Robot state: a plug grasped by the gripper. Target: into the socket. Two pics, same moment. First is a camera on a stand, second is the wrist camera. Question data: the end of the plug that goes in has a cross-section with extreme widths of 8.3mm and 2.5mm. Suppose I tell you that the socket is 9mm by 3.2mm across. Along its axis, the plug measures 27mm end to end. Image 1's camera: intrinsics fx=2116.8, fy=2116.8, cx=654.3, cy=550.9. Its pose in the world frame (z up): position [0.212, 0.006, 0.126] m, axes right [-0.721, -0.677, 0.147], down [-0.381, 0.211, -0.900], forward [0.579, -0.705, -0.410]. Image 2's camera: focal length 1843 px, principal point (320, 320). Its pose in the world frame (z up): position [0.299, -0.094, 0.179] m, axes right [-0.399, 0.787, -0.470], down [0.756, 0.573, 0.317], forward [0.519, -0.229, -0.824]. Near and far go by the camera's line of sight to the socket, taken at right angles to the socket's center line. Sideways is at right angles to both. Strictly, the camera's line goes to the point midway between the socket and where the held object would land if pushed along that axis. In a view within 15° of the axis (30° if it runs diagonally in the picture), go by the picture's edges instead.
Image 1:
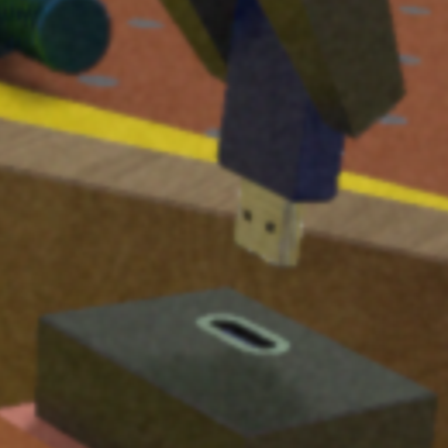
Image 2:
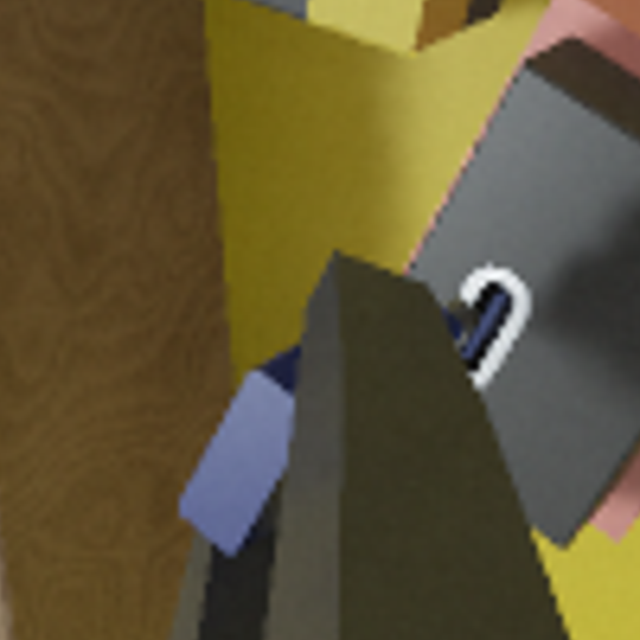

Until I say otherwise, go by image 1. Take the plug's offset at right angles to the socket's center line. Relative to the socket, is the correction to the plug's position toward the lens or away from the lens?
Away from the lens
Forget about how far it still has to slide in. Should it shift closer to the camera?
No
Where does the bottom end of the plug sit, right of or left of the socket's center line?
right
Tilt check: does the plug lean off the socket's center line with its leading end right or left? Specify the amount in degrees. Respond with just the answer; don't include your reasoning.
left, 4°
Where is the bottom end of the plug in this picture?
(264, 254)
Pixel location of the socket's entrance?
(242, 334)
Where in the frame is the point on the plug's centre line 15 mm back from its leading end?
(287, 99)
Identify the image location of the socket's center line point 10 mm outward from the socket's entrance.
(249, 236)
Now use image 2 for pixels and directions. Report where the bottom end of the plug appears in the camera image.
(445, 343)
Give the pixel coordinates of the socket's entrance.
(479, 329)
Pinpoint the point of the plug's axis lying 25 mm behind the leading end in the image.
(263, 451)
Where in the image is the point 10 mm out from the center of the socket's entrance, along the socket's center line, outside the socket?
(426, 372)
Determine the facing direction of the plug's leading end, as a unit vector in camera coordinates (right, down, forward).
[0.51, -0.26, 0.82]
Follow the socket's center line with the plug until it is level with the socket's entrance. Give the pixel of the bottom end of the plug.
(492, 305)
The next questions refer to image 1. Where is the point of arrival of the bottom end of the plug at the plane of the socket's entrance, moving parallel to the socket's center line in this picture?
(258, 342)
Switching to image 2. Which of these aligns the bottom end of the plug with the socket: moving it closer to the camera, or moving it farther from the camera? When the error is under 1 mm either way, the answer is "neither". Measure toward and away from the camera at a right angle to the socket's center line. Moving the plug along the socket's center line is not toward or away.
farther
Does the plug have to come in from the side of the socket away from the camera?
No
